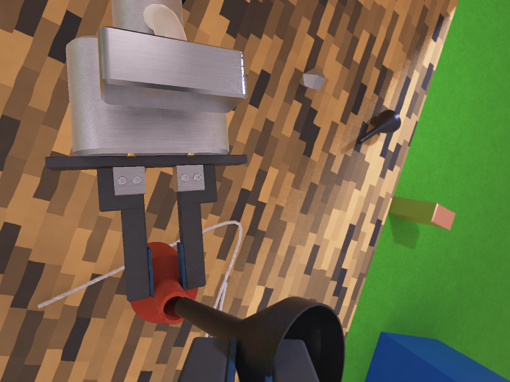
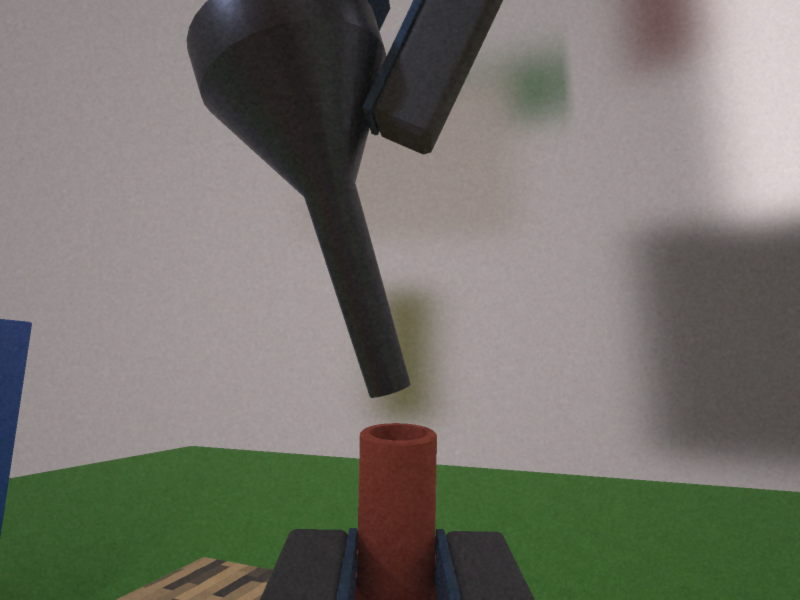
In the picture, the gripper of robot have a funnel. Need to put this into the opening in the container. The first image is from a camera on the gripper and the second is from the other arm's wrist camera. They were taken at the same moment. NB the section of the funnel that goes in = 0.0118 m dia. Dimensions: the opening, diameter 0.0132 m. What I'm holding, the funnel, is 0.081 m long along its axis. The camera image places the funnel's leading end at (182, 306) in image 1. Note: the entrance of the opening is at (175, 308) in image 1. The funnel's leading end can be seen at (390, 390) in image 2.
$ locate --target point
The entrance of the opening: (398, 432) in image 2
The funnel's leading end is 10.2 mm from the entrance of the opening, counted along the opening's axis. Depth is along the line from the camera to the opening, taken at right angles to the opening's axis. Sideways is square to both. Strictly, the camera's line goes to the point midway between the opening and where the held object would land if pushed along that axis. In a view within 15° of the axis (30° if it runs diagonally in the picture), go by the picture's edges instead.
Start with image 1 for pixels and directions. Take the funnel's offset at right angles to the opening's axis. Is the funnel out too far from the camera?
No
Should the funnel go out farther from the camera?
Yes
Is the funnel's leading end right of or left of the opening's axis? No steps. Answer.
right
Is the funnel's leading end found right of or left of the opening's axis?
right
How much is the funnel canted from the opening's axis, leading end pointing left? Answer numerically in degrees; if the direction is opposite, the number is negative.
17
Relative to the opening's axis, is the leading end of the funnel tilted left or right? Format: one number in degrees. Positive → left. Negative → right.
17
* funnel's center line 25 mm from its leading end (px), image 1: (210, 320)
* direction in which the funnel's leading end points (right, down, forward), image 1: [-0.69, 0.05, 0.73]
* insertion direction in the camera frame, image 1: [-0.43, 0.02, 0.90]
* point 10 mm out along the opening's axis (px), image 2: (399, 388)
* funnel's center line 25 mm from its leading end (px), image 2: (357, 281)
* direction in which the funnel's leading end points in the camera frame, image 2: [0.29, 0.96, -0.03]
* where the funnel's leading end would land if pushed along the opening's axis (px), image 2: (389, 437)
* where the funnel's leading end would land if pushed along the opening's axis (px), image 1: (178, 300)
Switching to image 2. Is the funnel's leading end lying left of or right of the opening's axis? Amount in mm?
2.0 mm left
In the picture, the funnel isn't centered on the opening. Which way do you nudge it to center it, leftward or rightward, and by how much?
Rightward, 2.0 mm
